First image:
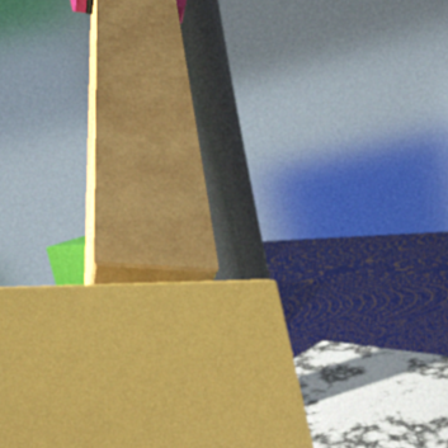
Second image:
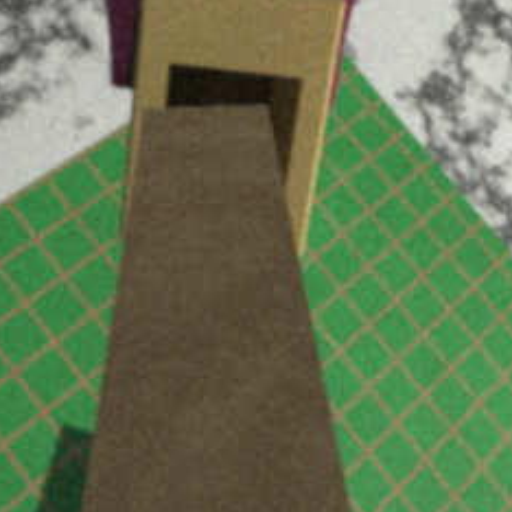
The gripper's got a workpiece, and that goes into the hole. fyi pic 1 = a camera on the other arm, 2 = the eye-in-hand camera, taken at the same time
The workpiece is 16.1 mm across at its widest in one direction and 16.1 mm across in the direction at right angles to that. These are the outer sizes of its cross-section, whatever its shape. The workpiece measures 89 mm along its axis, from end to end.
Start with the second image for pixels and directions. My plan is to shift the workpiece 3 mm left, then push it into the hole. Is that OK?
Not yet. That move goes the wrong way. Twist the workpiece 8° clockwise, as seen from its rear end. Move the workpiece 3 mm right. Then guide it straight in.
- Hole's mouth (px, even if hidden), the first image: [125, 381]
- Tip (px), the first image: [147, 302]
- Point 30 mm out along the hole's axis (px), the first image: [121, 205]
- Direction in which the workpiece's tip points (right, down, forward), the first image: [0.04, 0.78, -0.63]
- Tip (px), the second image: [206, 162]
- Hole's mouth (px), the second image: [228, 133]
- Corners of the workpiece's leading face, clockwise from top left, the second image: [143, 107], [266, 104], [267, 215], [149, 218]
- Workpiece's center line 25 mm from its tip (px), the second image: [209, 247]
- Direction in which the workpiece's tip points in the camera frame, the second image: [-0.04, -0.36, 0.93]
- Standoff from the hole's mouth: 12 mm
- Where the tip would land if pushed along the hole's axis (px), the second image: [206, 132]
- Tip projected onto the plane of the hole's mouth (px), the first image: [151, 381]
